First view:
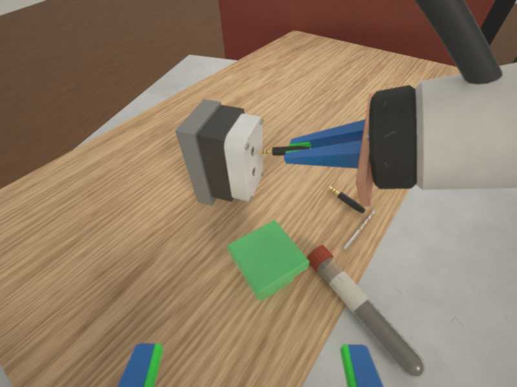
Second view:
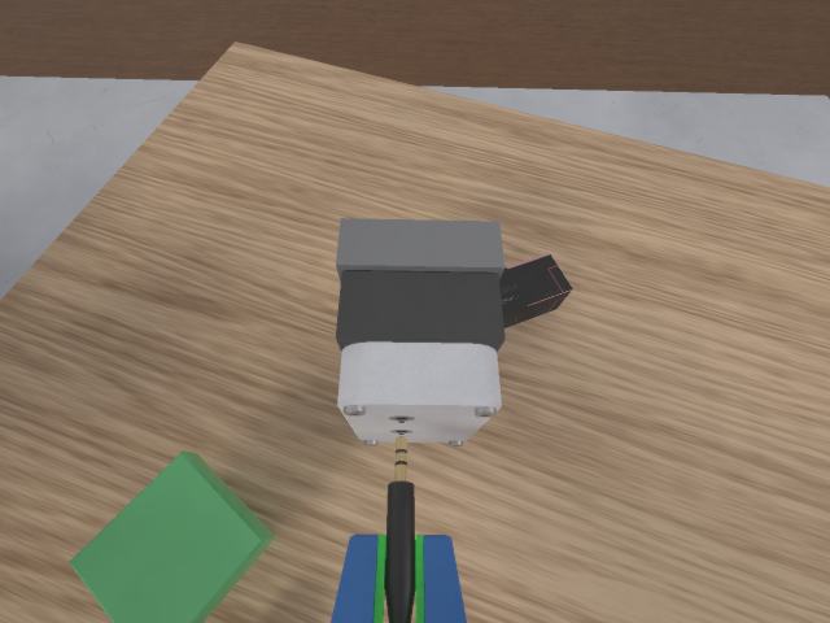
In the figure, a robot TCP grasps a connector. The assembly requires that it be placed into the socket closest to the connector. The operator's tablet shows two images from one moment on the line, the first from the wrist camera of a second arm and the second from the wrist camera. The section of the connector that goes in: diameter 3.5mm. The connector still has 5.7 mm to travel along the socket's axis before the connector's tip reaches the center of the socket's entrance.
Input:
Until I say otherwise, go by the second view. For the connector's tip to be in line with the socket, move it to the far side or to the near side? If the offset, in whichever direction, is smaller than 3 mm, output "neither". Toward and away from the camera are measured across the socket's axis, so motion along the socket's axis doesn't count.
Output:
neither
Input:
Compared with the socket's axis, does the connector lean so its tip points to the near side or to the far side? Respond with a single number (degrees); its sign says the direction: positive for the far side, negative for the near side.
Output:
+17
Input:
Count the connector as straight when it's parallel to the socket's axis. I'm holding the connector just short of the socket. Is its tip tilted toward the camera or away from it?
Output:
Away from the camera.
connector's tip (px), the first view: (258,152)
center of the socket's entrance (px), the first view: (252,150)
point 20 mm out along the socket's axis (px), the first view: (274,155)
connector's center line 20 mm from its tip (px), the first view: (280,151)
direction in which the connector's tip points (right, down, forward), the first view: [-0.90, -0.03, 0.44]
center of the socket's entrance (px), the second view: (401,418)
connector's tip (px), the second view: (401,437)
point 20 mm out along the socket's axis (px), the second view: (400,489)
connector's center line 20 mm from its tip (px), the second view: (400,508)
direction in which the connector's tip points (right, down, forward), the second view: [-0.01, -0.74, 0.68]
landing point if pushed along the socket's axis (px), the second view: (401,418)
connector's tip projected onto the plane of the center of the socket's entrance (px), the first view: (252,150)
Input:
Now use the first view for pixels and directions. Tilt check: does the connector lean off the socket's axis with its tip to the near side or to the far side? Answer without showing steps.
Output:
far side
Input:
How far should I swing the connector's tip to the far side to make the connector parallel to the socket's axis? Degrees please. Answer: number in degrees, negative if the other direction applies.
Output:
-11
